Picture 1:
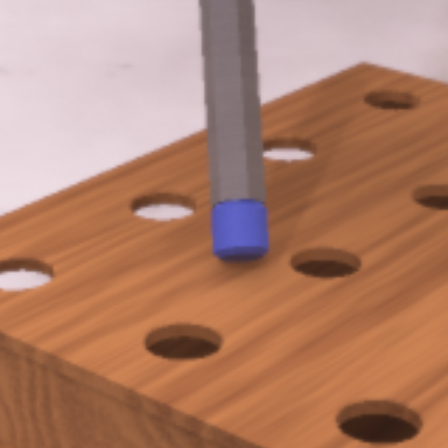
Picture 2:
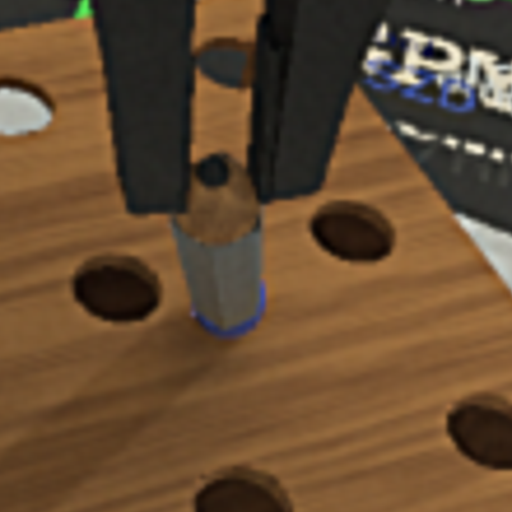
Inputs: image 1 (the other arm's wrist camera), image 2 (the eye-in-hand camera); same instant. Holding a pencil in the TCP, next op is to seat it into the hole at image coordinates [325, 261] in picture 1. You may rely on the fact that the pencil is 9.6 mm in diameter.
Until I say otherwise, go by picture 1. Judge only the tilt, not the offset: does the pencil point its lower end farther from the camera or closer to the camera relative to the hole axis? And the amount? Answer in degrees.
closer, 36.4 deg
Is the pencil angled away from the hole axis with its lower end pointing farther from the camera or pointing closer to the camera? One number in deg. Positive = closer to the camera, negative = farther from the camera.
36.4
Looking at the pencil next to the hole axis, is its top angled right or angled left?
left
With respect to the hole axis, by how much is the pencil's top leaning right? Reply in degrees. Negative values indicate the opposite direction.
-4.9
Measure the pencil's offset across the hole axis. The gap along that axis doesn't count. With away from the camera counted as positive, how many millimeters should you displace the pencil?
4.3 mm
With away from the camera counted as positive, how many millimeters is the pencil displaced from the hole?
-4.3 mm
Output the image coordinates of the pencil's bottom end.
(241, 257)
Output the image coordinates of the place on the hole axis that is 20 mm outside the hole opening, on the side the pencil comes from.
(329, 153)
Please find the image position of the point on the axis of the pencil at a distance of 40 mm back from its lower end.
(228, 32)
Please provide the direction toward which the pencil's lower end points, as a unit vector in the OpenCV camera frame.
[0.06, 0.99, -0.12]
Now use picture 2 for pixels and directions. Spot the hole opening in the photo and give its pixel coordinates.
(116, 286)
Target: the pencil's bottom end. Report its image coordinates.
(228, 303)
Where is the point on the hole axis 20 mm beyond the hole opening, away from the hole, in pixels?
(140, 182)
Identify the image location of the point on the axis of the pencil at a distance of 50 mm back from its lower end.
(221, 243)
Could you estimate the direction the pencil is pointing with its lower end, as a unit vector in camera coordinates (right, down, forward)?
[0.09, 0.17, 0.98]
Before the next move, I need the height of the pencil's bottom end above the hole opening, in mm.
2.4 mm
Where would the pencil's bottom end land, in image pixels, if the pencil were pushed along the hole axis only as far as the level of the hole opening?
(225, 314)
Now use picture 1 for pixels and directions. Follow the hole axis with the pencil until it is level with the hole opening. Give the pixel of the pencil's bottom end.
(241, 270)
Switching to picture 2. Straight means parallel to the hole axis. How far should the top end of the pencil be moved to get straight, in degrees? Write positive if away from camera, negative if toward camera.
+36.5°
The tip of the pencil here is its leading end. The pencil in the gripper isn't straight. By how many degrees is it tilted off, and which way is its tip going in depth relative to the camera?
36.5°, tip away from the camera
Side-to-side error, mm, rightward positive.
15.1 mm
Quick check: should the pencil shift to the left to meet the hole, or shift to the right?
It should shift to the left.
